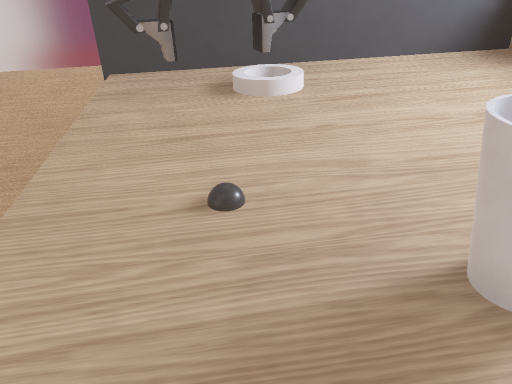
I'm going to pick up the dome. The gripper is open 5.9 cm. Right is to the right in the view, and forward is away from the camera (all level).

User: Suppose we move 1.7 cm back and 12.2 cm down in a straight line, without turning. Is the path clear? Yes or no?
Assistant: No
